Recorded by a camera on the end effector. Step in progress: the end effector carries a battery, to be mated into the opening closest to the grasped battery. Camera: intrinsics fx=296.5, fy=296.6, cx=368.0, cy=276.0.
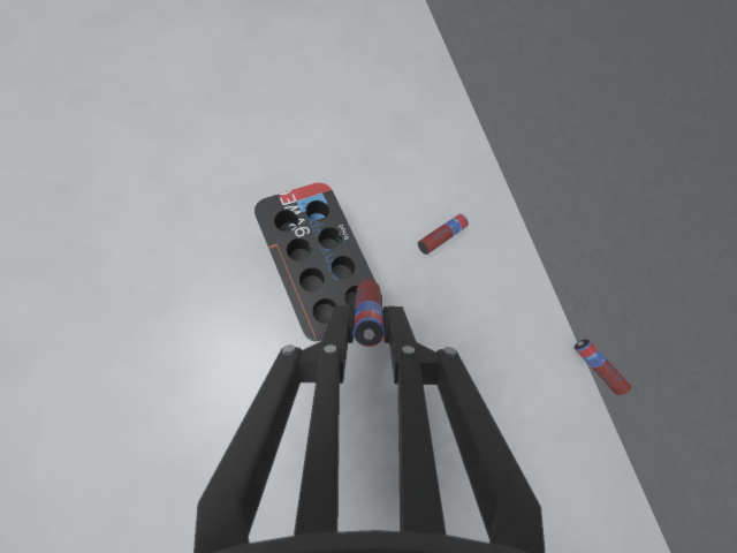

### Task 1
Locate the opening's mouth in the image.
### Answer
(356, 297)
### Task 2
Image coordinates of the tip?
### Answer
(368, 290)
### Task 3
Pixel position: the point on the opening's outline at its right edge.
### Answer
(369, 297)
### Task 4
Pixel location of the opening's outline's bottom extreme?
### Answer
(356, 309)
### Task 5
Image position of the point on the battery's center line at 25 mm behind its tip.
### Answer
(368, 309)
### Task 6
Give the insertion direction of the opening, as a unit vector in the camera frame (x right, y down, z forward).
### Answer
[-0.17, 0.27, 0.95]
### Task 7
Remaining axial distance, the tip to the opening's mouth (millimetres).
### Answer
Can't tell exactly when looking along the axis: probably 10 to 31 mm. A side view would help.
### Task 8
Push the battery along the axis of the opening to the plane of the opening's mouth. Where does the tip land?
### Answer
(363, 298)
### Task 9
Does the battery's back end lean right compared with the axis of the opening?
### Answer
No
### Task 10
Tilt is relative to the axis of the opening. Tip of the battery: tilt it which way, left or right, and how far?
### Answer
7.9° to the left
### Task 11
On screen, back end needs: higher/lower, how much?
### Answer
Higher, 35.1°
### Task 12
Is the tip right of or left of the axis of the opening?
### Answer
Right
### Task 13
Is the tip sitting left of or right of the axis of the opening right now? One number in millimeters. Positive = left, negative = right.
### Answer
-4
